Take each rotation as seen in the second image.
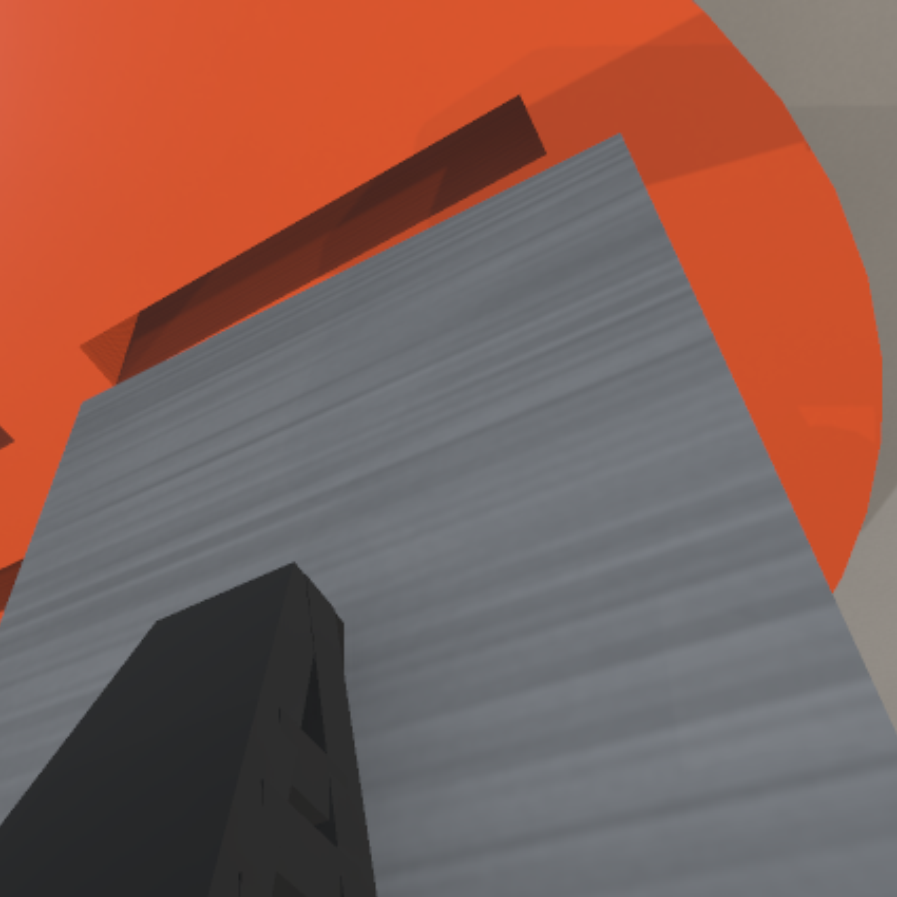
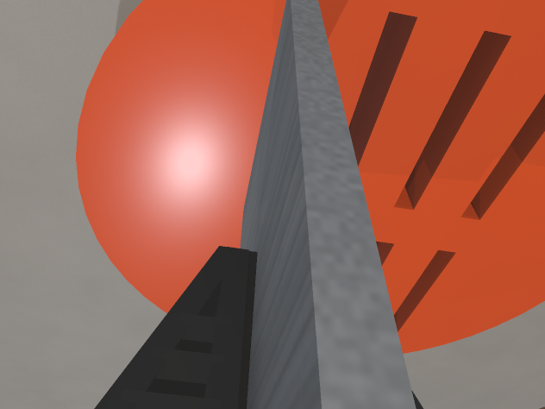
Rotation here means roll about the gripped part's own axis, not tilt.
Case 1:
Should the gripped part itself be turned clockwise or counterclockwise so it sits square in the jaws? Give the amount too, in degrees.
1 degree counterclockwise
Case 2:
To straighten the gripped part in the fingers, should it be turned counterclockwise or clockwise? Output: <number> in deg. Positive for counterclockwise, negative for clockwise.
+1
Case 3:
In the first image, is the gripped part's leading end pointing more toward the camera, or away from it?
Away
